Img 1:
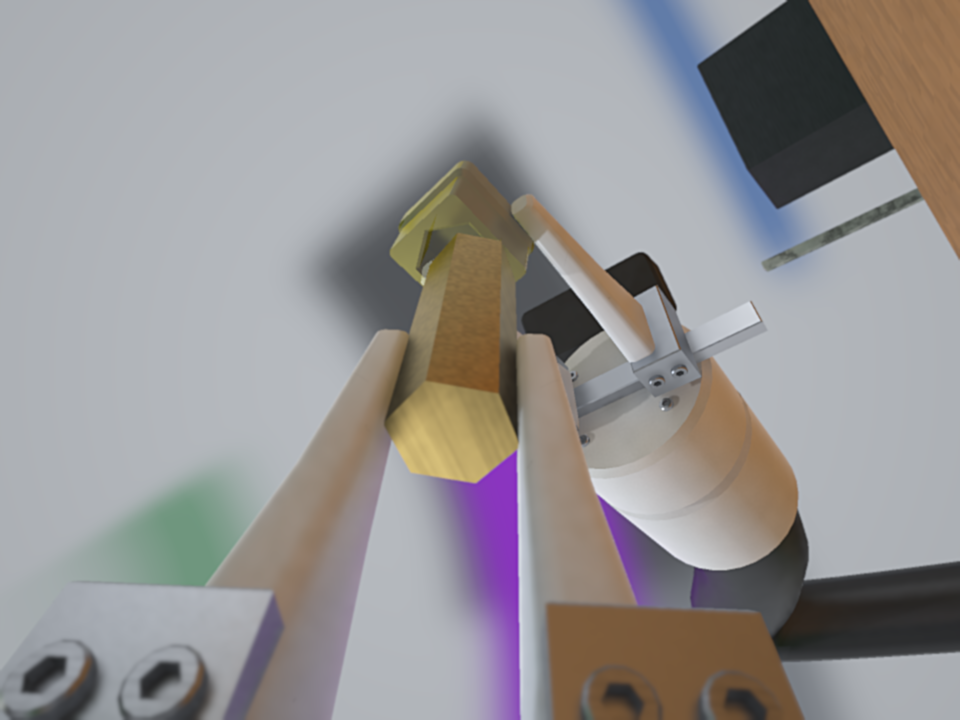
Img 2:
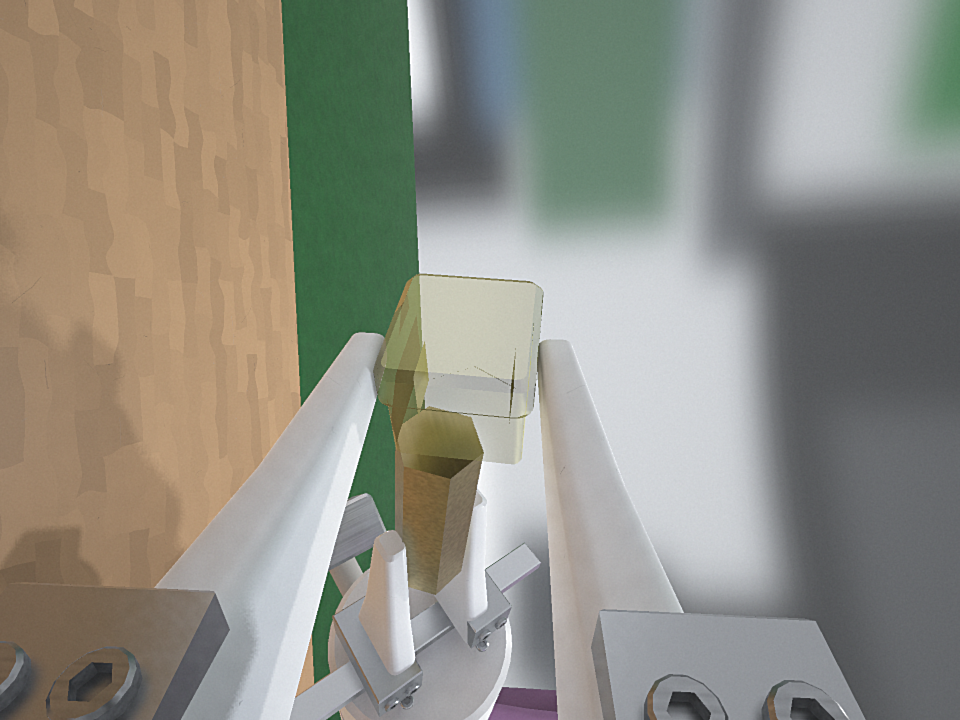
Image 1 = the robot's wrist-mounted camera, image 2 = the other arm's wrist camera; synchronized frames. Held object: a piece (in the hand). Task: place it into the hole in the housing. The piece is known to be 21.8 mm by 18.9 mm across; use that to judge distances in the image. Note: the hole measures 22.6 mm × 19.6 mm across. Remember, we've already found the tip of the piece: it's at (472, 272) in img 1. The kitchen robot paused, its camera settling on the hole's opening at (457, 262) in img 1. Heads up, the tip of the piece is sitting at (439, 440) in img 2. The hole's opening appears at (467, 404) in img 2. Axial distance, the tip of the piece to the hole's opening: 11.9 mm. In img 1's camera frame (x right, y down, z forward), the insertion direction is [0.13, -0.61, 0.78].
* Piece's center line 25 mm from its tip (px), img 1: (466, 320)
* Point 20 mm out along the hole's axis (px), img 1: (444, 299)
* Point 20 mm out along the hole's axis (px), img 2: (469, 458)
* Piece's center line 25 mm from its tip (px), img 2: (433, 497)
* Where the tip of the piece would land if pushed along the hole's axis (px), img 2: (436, 406)
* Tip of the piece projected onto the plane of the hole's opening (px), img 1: (478, 251)

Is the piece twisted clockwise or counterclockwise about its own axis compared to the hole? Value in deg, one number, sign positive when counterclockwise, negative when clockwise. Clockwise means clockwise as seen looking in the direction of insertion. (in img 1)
-24

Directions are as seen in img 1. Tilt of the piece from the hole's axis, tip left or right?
Left

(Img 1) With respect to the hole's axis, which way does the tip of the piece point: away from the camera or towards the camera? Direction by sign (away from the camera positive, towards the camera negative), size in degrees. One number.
+6

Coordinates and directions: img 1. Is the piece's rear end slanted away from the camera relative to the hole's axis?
No

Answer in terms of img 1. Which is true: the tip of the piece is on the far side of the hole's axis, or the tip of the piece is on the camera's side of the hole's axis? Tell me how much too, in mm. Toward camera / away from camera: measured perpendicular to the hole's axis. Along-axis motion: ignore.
5 mm to the camera's side

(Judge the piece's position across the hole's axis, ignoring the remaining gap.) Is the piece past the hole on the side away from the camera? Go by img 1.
No

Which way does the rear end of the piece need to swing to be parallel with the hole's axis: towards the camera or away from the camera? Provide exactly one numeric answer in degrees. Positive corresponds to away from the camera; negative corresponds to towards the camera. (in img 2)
-1
